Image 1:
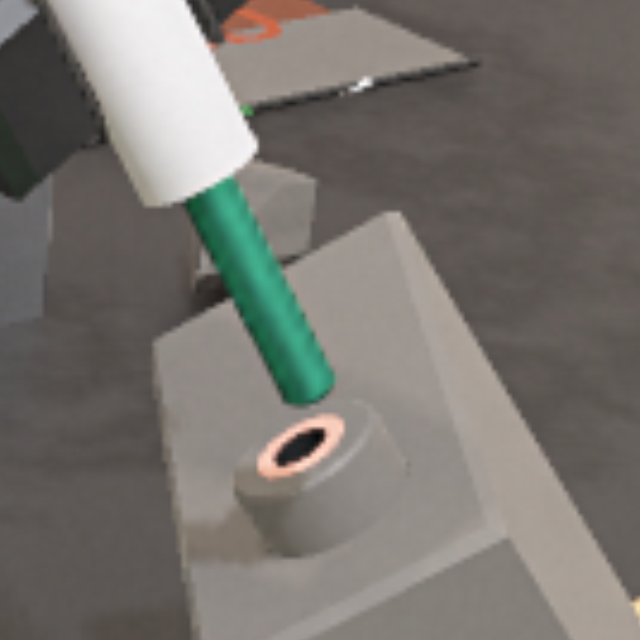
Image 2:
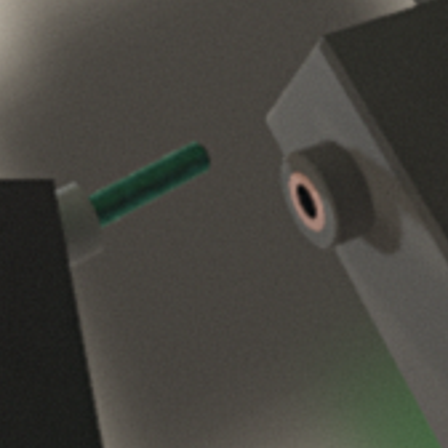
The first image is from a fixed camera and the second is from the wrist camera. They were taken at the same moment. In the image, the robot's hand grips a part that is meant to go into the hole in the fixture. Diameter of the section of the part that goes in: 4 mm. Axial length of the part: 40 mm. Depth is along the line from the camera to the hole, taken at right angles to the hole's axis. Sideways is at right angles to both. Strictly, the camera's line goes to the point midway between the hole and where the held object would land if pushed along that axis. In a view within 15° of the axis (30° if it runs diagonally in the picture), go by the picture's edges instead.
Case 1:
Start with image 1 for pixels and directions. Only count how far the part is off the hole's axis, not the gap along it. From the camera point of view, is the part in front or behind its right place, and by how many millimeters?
In front, 11.1 mm
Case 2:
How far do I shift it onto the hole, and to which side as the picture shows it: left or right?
2.7 mm to the left
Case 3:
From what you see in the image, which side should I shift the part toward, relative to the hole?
The left
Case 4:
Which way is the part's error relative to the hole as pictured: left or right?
Right
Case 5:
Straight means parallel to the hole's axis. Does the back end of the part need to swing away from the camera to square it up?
No
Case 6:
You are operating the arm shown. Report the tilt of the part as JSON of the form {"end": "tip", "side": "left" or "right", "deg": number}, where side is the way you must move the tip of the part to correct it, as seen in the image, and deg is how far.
{"end": "tip", "side": "right", "deg": 4}
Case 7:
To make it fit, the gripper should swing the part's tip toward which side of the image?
Right
